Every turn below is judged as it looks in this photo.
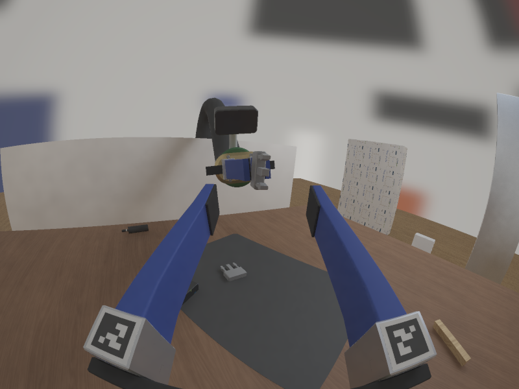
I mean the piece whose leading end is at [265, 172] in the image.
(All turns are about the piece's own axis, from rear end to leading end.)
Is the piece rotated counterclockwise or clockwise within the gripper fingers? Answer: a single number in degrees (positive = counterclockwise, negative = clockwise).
-8.5
